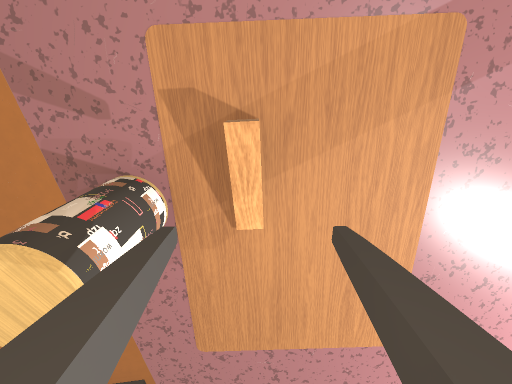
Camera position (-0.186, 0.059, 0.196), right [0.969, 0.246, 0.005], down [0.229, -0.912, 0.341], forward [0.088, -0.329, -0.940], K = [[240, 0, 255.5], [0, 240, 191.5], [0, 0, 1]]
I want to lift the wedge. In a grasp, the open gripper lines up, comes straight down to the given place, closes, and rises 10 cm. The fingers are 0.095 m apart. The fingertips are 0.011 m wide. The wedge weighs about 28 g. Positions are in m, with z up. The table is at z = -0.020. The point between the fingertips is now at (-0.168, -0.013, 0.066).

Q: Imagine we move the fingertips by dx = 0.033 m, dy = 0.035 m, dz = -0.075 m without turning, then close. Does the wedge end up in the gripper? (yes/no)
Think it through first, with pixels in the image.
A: Open fingertips: (246, 164) and (356, 164)
Their height above the table: 0.011 m
Way in: a finger hits the wedge at (239, 161).
Answer: no

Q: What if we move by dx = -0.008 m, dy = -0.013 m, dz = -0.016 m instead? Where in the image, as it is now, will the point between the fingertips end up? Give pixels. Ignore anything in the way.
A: (238, 235)

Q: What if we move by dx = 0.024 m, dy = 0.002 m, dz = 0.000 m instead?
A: (292, 239)

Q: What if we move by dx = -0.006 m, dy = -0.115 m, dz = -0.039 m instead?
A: (217, 318)

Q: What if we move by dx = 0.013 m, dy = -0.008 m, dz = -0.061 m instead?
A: (266, 209)
